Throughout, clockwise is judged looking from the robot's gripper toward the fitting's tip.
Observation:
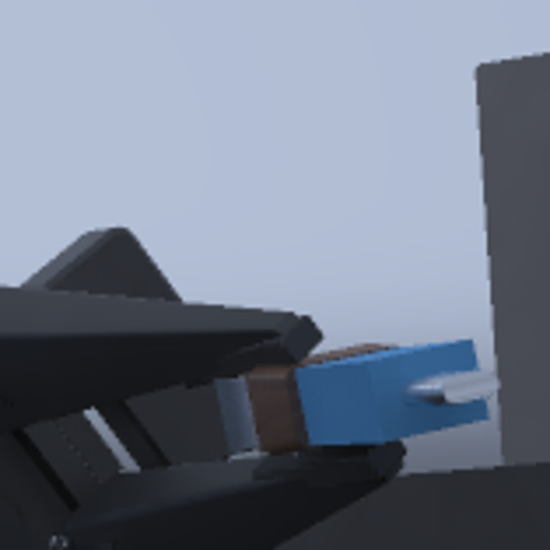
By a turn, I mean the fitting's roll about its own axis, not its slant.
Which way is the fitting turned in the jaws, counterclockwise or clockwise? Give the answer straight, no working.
Counterclockwise
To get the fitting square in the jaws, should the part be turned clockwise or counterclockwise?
Clockwise
